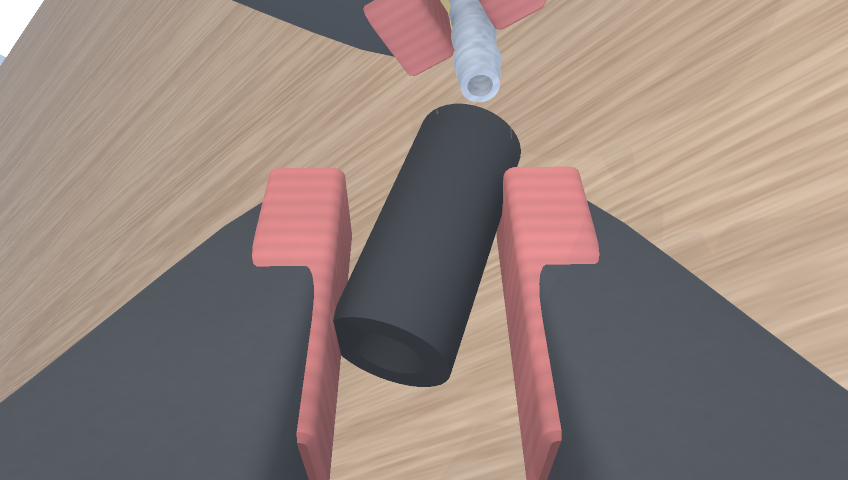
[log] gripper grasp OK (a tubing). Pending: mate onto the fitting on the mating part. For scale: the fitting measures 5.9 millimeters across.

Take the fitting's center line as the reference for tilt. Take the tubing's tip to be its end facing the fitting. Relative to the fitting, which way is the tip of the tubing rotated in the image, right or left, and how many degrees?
Right, 19 degrees

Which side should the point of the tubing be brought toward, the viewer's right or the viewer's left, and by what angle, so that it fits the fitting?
The viewer's left, 19°

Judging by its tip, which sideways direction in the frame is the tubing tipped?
Right

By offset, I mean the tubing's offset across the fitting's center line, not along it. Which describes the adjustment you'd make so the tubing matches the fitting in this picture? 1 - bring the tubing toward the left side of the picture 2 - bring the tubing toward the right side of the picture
2

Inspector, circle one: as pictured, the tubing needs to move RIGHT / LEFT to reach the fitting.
Right

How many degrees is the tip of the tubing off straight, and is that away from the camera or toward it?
4°, toward the camera
